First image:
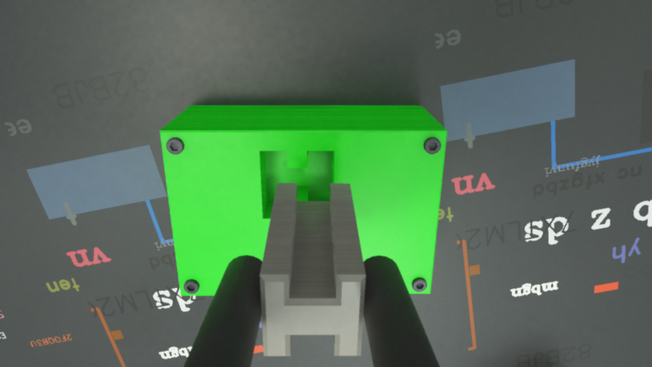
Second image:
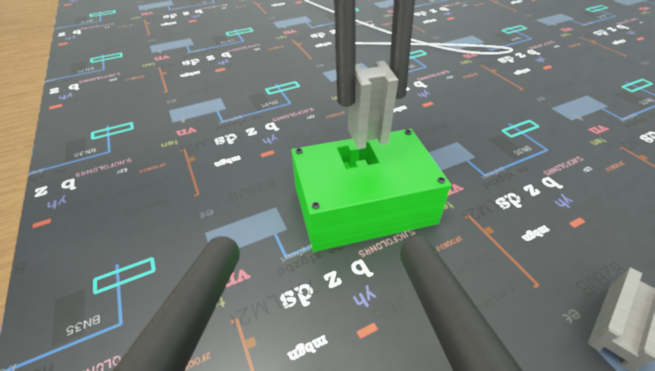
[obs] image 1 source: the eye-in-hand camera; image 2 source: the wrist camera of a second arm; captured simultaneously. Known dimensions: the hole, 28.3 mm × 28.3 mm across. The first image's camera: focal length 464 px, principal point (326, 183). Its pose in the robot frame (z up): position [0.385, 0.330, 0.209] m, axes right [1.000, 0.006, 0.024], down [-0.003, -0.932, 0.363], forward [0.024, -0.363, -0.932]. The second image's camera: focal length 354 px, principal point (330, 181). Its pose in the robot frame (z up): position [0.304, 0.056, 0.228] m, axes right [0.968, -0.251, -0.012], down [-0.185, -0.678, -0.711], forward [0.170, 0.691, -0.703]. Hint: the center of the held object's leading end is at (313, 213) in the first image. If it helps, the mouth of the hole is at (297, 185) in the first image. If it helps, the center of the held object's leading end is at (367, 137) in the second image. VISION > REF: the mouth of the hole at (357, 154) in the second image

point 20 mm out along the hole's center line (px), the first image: (295, 206)
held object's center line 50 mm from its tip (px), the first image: (312, 304)
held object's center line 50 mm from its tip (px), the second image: (373, 79)
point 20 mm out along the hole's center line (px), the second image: (358, 135)
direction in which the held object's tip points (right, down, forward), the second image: [0.00, 0.68, 0.73]
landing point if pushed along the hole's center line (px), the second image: (366, 156)
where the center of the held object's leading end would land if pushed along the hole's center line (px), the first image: (313, 193)
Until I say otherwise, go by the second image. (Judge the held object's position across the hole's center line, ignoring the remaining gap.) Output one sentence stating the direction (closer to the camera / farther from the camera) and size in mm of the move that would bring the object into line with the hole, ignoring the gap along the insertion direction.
Move it 1 mm farther from the camera.
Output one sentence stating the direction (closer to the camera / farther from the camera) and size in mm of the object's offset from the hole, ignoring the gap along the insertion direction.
The object is 1 mm closer to the camera.
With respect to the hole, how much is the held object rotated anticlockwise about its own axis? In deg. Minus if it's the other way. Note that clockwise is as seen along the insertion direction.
-1
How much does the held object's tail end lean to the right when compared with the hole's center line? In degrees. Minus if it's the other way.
1
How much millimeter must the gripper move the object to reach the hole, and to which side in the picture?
7 mm to the left
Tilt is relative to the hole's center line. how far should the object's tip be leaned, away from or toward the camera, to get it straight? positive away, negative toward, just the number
-2°
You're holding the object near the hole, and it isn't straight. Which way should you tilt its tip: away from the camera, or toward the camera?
toward
